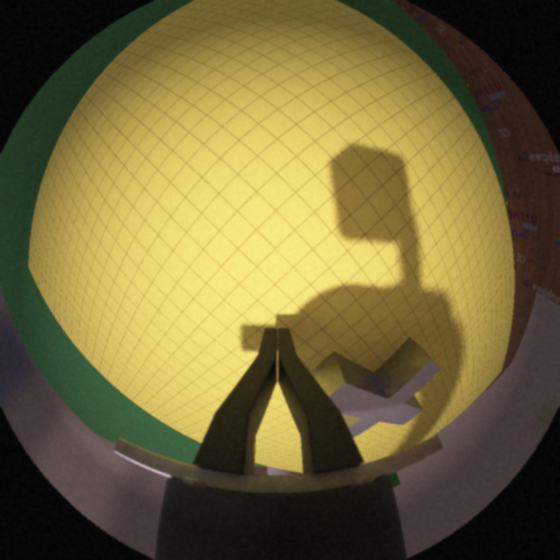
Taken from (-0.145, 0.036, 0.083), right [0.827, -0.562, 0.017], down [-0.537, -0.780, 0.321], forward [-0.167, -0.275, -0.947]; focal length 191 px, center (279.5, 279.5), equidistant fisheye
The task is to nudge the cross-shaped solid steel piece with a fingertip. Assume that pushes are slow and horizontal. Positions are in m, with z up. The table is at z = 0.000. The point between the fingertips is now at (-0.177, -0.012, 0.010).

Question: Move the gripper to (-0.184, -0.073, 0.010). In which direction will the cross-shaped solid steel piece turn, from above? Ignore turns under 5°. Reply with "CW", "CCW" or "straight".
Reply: CCW

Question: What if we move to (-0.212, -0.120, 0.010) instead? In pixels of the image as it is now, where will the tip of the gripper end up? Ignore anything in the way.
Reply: (315, 436)
